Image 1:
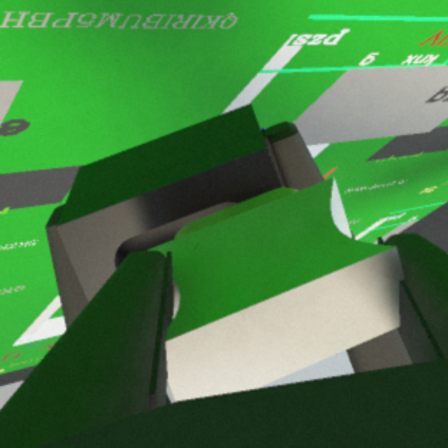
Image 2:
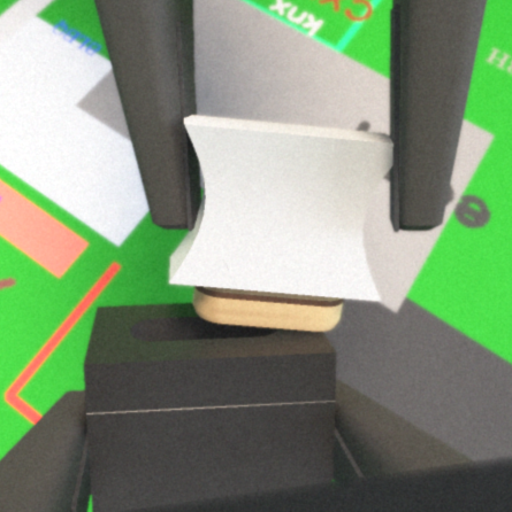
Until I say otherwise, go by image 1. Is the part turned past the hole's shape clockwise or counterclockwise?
clockwise

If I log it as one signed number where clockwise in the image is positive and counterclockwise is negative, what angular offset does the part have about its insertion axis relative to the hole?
3°

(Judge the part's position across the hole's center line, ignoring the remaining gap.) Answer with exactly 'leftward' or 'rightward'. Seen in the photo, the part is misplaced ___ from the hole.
rightward

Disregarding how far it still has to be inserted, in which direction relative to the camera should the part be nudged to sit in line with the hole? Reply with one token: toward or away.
away

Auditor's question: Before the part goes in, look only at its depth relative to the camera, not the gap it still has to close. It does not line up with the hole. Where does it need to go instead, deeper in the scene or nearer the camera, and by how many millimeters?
Deeper in the scene, 2.3 mm

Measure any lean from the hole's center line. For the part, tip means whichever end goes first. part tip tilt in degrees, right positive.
-7

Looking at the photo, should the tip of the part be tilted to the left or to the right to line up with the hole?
To the right.

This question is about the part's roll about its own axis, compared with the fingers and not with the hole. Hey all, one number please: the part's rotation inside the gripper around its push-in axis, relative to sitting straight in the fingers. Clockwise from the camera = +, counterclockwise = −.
-15°

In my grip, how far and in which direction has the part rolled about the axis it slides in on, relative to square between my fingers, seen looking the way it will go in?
15° counterclockwise
